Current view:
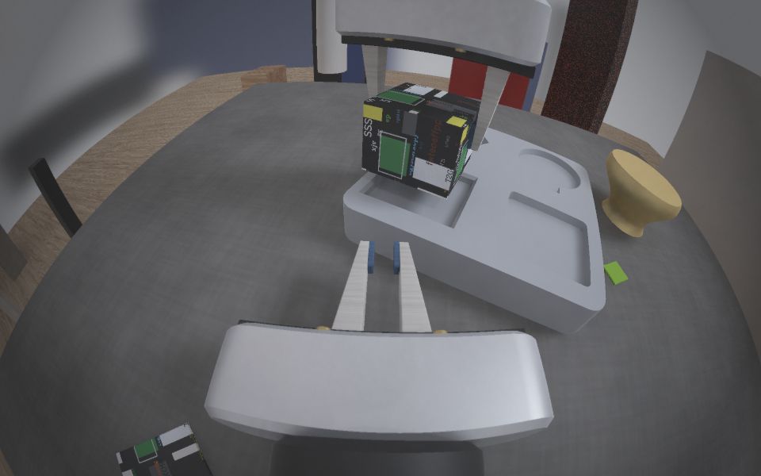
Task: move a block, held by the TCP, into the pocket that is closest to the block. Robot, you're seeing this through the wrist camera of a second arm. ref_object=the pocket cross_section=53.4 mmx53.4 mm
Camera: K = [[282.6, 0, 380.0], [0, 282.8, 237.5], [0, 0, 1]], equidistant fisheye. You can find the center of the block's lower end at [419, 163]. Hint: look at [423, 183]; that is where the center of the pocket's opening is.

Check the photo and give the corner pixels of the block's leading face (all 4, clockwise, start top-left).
[361, 169], [400, 137], [469, 160], [446, 200]

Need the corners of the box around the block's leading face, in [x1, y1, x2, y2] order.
[361, 137, 469, 200]

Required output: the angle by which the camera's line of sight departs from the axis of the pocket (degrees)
56°

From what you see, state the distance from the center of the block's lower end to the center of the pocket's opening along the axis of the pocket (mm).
9.2 mm

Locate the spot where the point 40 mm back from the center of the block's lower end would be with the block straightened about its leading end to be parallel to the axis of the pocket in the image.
[428, 102]

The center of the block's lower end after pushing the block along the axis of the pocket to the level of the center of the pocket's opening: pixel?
[418, 175]

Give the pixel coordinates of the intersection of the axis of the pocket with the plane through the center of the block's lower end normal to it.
[425, 170]

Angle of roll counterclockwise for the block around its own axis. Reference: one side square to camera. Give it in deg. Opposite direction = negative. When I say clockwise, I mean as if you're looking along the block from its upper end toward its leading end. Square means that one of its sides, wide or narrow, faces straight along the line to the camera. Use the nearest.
-18

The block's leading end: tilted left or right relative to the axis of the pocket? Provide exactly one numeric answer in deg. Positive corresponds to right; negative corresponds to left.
-1

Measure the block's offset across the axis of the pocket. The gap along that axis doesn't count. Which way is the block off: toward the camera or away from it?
Away from the camera, 7.3 mm.

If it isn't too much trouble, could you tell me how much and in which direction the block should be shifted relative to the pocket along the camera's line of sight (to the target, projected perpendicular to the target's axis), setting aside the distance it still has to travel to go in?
7.3 mm toward the camera
